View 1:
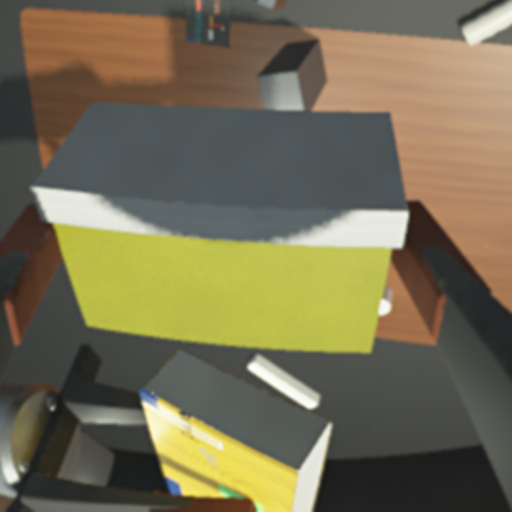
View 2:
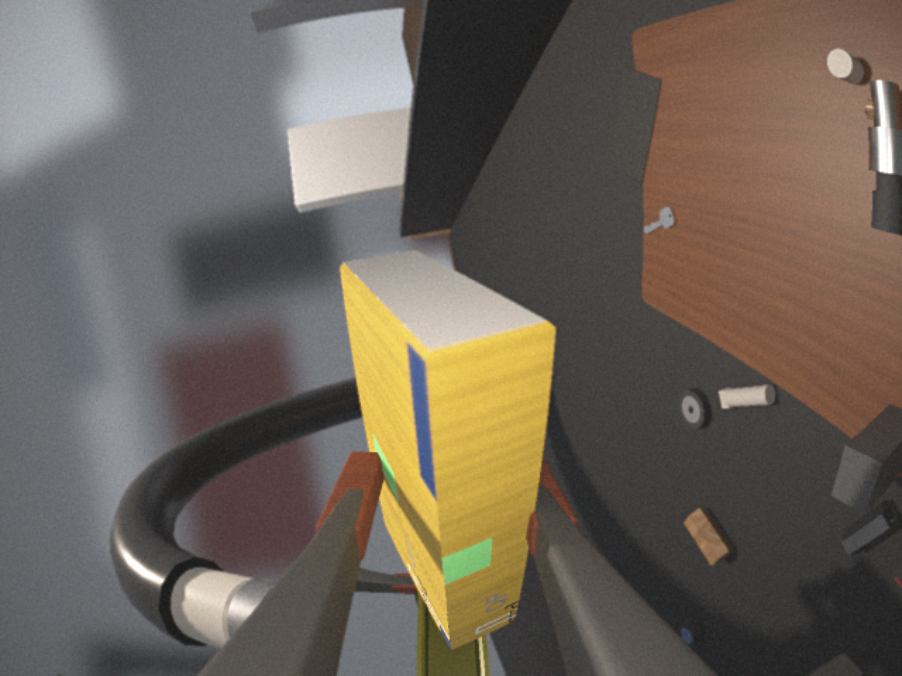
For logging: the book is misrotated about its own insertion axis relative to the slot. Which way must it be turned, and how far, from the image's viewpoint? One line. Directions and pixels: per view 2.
clockwise 24 degrees
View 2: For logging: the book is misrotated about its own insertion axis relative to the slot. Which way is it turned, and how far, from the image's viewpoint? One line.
counterclockwise 24 degrees
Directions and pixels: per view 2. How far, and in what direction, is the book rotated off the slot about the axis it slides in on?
24 degrees counterclockwise
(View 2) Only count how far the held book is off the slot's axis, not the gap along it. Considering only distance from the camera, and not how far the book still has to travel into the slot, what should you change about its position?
Move it farther from the camera
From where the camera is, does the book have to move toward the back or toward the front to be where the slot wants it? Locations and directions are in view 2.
back
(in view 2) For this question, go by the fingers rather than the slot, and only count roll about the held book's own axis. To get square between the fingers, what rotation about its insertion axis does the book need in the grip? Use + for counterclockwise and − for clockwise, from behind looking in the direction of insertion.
-24°
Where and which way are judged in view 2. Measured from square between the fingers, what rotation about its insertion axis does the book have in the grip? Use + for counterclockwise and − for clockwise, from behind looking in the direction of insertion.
24°
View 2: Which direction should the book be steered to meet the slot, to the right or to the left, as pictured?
It should be steered to the right.
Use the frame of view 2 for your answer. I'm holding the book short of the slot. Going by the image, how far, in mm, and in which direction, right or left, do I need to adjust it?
2.3 mm, right
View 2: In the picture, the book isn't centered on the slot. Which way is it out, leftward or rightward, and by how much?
Leftward, 2.3 mm
